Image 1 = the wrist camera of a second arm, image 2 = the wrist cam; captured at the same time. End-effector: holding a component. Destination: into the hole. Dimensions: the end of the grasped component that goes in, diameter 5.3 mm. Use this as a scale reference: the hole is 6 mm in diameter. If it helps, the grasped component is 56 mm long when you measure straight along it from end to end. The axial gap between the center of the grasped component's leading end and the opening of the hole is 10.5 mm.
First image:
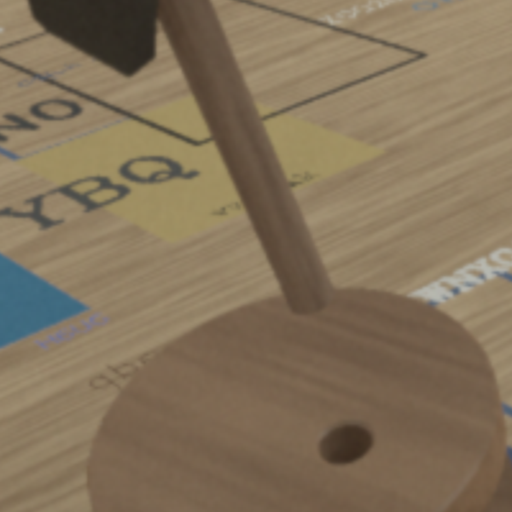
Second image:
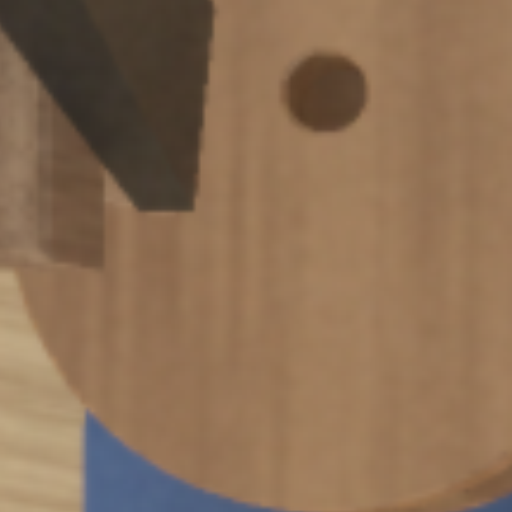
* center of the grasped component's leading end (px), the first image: [312, 299]
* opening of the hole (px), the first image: [344, 441]
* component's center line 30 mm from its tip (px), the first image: [209, 66]
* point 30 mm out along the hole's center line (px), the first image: [273, 219]
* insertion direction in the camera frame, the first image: [0.24, 0.74, 0.63]
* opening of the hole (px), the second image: [325, 91]
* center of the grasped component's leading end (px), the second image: [161, 176]
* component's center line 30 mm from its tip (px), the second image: [26, 130]
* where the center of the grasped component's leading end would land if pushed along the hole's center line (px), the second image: [203, 202]
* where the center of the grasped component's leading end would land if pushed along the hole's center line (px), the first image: [334, 369]

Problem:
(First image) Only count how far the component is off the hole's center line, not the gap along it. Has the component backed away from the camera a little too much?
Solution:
Yes

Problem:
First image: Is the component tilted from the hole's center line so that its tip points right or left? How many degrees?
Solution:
right, 5°

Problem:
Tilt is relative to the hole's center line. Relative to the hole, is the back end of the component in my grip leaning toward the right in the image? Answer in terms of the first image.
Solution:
No

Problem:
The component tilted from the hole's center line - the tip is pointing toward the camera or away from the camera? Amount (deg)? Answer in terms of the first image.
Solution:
toward, 2°

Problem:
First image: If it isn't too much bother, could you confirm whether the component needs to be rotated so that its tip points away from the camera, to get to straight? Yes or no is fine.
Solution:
Yes
